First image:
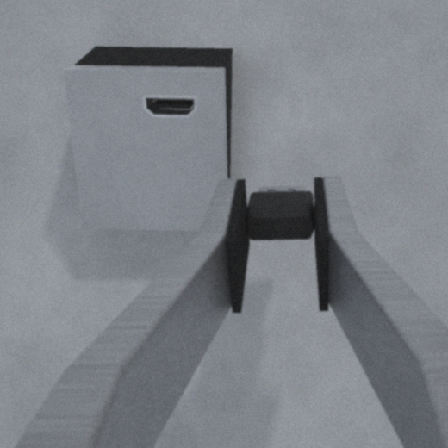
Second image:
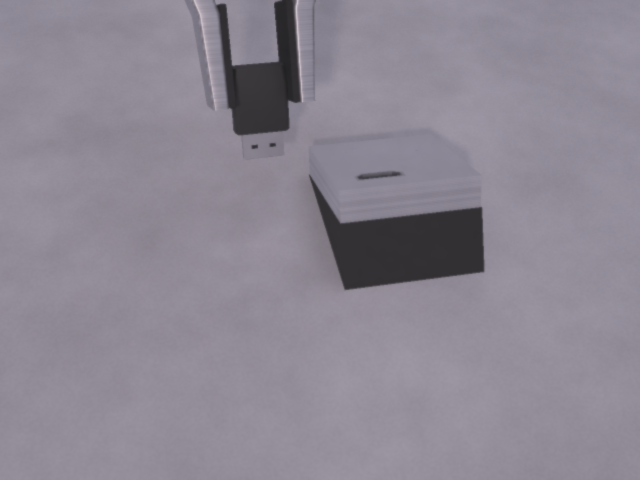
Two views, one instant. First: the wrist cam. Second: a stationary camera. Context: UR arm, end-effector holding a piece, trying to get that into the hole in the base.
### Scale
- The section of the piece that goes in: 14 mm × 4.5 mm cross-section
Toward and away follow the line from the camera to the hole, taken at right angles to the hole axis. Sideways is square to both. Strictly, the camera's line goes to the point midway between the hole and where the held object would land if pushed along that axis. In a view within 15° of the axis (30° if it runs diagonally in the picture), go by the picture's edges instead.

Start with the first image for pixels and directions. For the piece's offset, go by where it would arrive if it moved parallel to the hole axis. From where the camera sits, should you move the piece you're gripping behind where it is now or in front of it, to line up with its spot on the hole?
In front
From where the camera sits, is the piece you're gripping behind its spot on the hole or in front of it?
Behind
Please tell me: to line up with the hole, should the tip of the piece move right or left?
left
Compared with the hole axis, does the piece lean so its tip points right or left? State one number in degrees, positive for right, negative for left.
1
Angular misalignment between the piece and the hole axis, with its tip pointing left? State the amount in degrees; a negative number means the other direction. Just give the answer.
-1
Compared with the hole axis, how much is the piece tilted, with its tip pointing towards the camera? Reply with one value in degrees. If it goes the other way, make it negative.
0
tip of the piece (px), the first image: [282, 192]
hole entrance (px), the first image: [170, 106]
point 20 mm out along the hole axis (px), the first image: [155, 119]
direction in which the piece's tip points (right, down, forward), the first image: [0.01, -0.34, 0.94]
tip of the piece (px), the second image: [263, 156]
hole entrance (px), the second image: [379, 175]
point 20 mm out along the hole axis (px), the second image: [378, 114]
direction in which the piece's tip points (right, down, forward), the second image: [0.04, 0.92, 0.40]
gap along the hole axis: 2 mm
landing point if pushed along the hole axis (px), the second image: [263, 162]
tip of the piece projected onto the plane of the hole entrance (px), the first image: [282, 190]
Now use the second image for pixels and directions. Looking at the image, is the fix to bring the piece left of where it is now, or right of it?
The fix is to bring it right.
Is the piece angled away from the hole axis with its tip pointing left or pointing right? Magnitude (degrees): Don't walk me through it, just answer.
0 degrees
